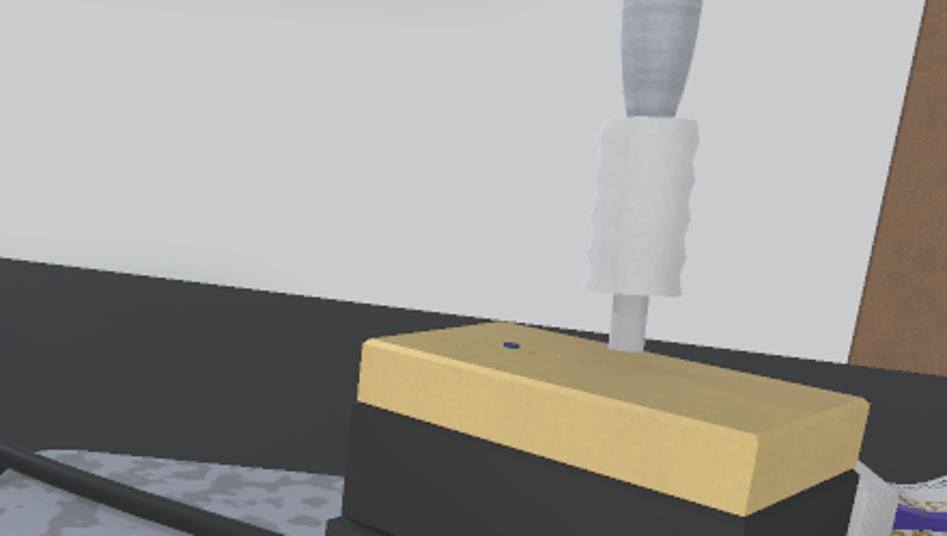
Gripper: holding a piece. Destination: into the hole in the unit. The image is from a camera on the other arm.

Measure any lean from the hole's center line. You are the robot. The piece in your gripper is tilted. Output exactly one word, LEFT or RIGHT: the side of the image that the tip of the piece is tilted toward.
RIGHT
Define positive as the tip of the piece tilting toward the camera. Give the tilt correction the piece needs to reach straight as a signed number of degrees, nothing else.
-4.6
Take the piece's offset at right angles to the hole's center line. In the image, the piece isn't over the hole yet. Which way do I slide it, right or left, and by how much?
Left, 10 mm
